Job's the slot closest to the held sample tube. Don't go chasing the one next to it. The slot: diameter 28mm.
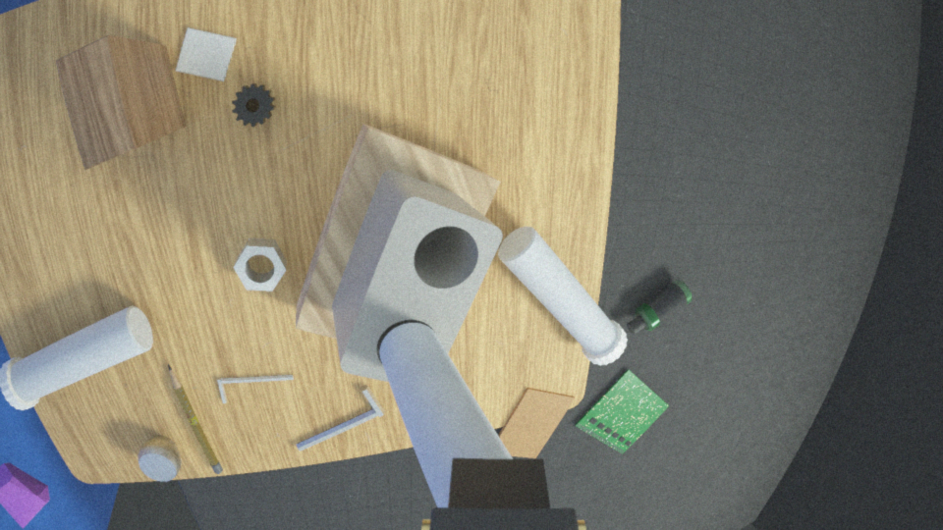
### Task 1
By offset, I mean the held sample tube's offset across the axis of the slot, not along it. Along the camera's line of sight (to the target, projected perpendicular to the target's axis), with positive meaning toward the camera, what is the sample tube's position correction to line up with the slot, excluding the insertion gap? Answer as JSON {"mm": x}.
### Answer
{"mm": 0.9}
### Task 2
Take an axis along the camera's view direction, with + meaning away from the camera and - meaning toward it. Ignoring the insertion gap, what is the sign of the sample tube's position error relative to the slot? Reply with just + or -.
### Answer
+
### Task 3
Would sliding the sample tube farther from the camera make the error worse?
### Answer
Yes
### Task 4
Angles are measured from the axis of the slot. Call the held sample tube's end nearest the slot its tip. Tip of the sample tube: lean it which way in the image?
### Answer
Right
